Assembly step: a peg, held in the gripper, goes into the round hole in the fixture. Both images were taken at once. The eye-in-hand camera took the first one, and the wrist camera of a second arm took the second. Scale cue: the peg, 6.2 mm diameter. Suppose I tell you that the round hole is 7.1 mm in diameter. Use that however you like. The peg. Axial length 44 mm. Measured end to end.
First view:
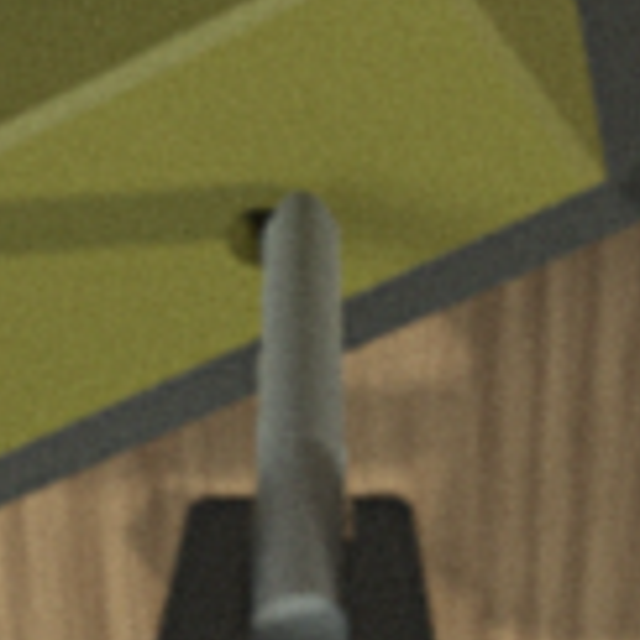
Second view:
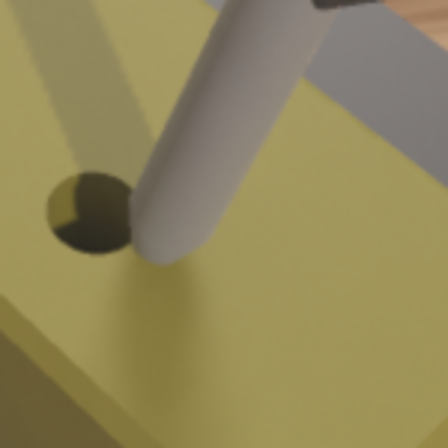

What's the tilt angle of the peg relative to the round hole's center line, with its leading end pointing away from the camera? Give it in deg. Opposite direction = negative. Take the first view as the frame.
10
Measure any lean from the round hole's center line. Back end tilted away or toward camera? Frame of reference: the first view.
toward
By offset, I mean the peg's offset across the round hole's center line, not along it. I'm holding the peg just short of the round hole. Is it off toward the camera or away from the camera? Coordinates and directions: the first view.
It's off toward the camera.
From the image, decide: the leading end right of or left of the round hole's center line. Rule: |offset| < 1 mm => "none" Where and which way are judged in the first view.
Right
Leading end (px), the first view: [302, 210]
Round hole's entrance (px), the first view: [264, 238]
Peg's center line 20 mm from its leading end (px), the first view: [301, 368]
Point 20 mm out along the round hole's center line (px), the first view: [251, 434]
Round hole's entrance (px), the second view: [94, 212]
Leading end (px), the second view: [157, 240]
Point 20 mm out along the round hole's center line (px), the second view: [115, 43]
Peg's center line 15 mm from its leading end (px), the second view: [220, 120]
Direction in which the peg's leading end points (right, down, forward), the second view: [-0.17, 0.62, 0.76]
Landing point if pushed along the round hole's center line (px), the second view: [157, 244]
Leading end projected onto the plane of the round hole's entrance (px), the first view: [302, 205]
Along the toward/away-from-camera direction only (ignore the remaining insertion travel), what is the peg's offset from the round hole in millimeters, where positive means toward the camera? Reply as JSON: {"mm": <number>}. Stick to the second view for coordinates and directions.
{"mm": 1.8}
